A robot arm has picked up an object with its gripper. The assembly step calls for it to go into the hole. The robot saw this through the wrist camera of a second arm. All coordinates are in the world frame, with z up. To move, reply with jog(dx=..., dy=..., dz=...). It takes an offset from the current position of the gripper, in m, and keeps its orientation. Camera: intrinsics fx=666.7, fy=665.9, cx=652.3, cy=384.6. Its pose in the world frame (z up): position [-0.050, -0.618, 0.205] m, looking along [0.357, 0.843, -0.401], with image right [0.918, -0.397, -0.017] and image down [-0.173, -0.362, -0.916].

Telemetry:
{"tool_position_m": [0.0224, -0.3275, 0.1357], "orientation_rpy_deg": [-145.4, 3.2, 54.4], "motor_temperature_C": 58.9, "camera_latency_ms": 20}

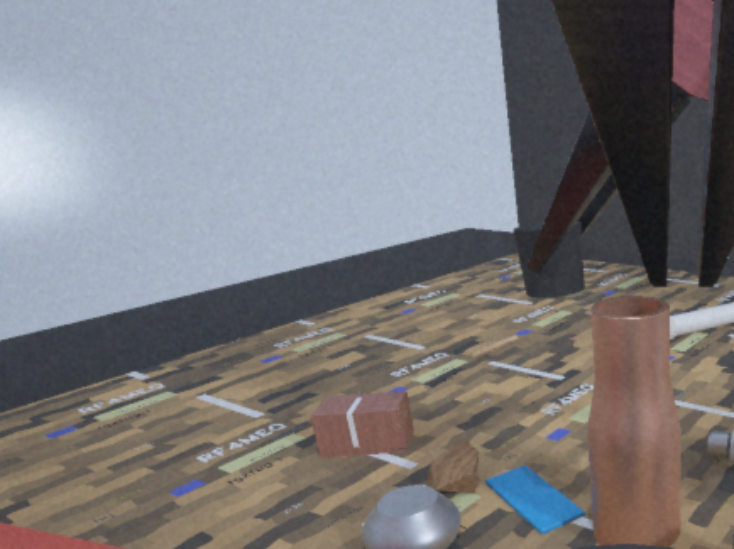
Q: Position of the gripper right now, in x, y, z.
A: [0.0224, -0.3275, 0.1357]

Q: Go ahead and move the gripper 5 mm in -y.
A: jog(dx=0.0000, dy=-0.0050, dz=0.0000)
